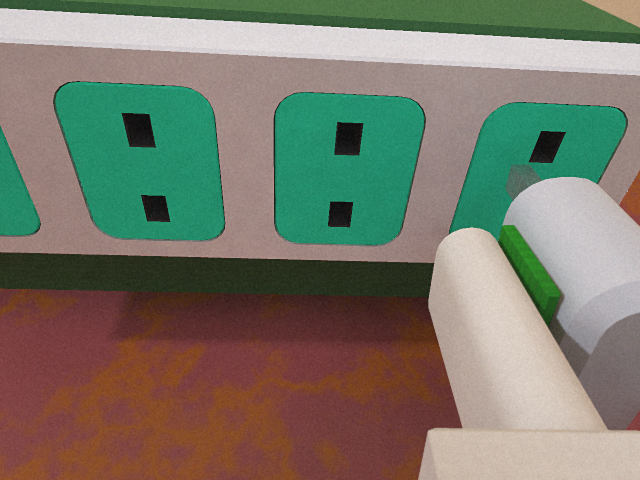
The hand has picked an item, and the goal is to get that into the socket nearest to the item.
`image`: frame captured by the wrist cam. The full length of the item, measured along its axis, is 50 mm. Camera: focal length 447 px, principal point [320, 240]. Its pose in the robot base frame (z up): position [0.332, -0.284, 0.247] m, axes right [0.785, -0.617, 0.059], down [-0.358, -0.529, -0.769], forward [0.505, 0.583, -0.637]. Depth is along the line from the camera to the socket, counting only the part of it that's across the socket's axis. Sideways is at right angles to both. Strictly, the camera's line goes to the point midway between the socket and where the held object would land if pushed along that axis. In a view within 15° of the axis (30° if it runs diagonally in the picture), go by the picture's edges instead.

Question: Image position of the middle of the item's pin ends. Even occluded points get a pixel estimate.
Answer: [504, 215]
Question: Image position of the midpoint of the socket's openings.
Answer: [530, 185]
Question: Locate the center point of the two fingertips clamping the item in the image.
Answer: [549, 274]
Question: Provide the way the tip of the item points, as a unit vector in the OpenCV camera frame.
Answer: [0.00, -0.60, 0.80]
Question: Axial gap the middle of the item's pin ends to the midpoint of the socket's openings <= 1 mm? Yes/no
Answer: No
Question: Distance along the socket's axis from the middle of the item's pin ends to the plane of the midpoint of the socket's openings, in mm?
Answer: 8 mm
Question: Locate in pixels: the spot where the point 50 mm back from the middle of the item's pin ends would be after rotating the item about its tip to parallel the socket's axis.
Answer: [611, 400]
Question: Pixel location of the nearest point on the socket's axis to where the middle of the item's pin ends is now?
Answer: [543, 204]
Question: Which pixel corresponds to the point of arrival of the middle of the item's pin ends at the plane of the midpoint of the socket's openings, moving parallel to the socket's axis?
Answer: [493, 196]
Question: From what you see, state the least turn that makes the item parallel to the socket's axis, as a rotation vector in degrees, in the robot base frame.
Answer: [2, -2, 2]
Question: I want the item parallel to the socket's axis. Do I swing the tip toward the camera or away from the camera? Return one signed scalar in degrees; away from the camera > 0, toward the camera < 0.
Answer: -3
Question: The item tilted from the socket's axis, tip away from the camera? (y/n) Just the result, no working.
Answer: Yes
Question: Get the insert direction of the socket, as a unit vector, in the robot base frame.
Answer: [0.60, 0.80, 0.00]
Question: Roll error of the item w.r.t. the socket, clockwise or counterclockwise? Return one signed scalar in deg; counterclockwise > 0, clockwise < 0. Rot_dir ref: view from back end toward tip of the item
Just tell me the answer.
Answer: 4
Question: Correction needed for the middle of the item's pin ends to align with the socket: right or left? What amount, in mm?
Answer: Right, 9 mm
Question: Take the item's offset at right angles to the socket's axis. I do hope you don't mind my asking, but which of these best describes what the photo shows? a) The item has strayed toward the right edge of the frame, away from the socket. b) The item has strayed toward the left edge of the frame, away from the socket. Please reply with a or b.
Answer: b
